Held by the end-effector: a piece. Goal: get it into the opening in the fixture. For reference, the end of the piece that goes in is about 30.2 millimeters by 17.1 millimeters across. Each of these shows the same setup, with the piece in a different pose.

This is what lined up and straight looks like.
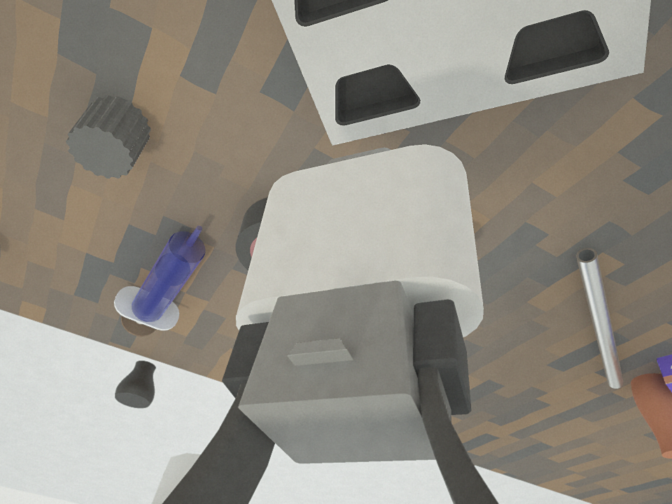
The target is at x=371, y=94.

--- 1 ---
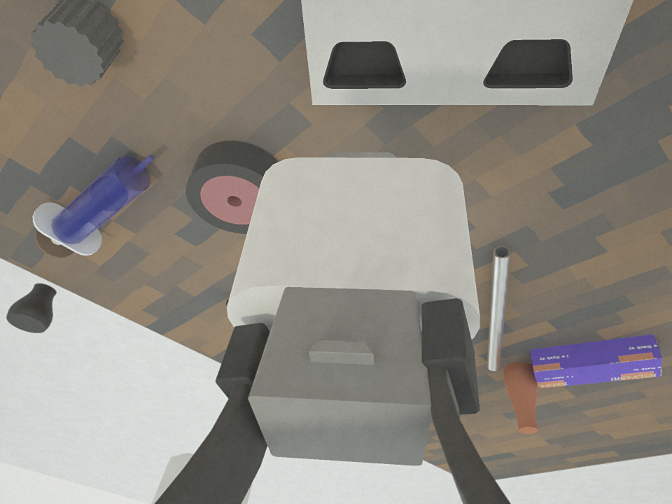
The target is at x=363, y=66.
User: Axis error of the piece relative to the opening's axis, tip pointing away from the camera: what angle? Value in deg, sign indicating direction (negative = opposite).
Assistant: 2
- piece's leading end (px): x=361, y=174
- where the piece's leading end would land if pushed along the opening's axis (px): x=370, y=65
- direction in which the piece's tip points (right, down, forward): [0.08, -0.75, 0.66]

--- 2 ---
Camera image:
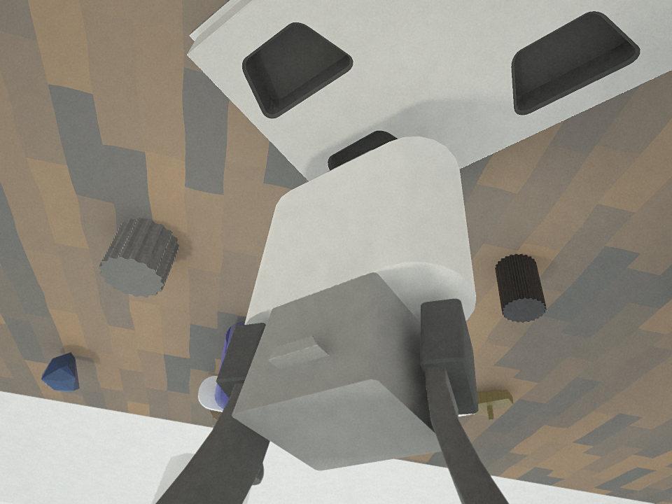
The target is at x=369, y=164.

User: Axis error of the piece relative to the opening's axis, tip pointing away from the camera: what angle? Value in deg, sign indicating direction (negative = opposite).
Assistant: 2
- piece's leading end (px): x=363, y=180
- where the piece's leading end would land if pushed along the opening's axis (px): x=365, y=158
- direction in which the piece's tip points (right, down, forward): [0.09, -0.72, 0.69]

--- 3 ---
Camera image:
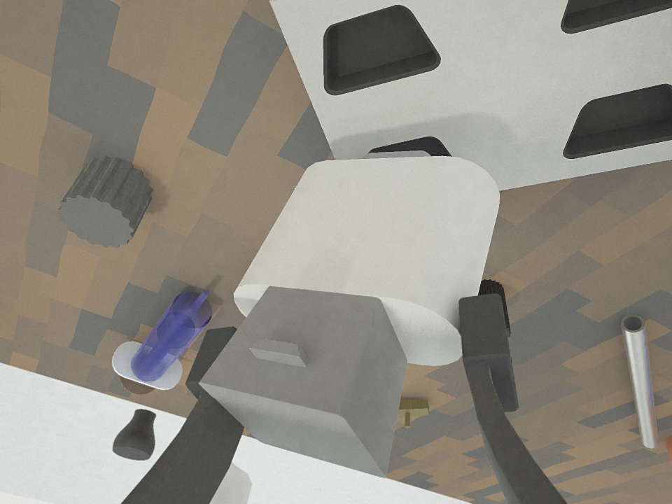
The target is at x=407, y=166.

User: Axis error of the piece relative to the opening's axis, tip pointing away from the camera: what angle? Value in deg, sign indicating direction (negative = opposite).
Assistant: -3
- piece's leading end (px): x=401, y=173
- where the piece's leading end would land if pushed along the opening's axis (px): x=402, y=151
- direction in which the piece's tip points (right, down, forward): [0.35, -0.75, 0.56]

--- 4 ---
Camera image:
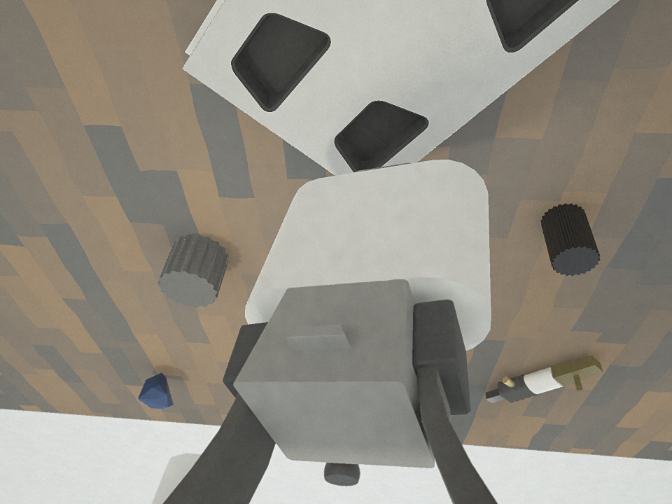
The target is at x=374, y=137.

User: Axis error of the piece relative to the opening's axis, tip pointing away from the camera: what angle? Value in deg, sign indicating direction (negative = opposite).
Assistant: 5
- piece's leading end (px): x=388, y=189
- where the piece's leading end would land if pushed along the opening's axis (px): x=390, y=152
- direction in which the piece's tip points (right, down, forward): [0.20, -0.67, 0.71]

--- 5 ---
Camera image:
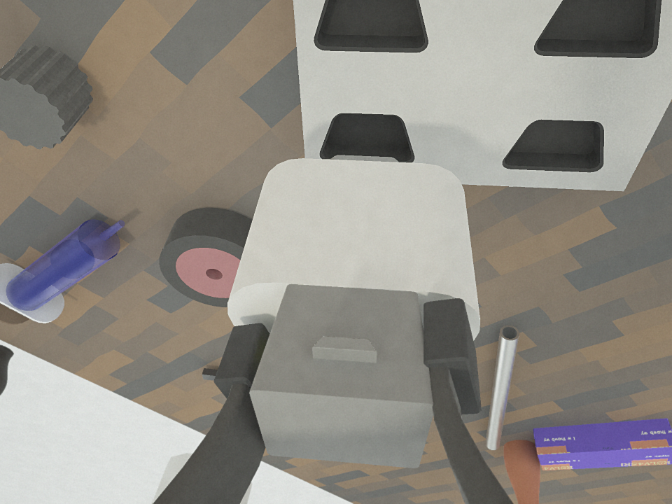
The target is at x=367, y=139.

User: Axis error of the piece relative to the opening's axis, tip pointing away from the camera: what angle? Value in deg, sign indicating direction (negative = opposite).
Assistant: 0
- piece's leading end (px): x=363, y=178
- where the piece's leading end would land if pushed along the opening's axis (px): x=367, y=139
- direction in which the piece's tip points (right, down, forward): [0.09, -0.73, 0.68]

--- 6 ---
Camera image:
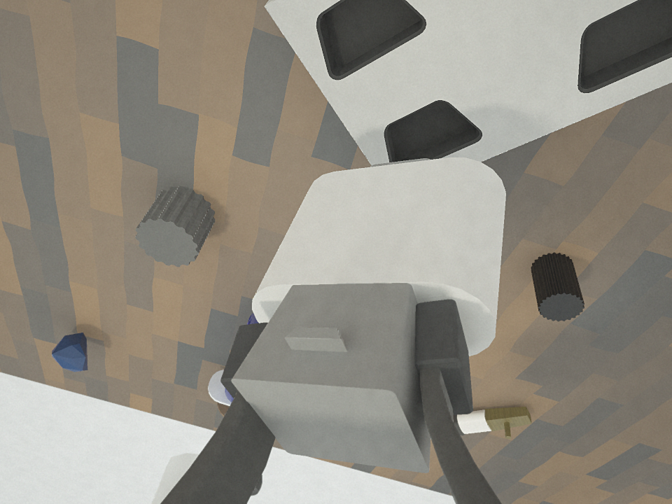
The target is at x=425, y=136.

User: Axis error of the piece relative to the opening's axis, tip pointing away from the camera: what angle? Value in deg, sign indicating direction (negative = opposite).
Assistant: -2
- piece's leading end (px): x=405, y=183
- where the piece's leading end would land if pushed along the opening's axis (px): x=408, y=146
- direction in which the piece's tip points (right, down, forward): [0.28, -0.69, 0.67]

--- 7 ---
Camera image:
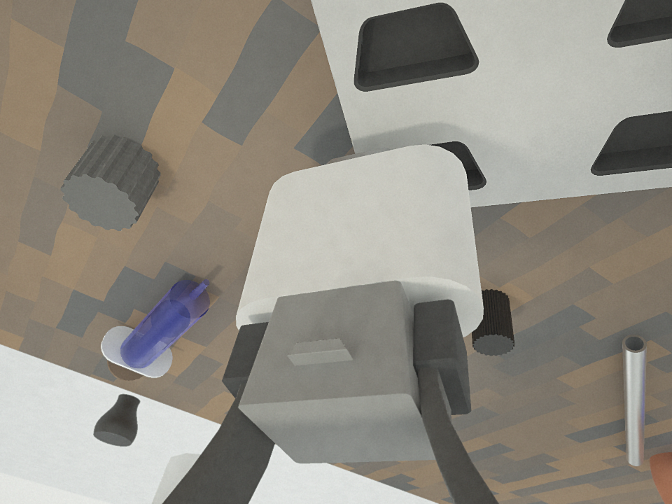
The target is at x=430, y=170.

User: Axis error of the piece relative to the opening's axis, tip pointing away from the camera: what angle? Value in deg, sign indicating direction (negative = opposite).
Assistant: 0
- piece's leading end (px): x=365, y=174
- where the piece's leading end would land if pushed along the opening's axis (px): x=366, y=164
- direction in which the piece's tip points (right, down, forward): [0.09, -0.74, 0.66]
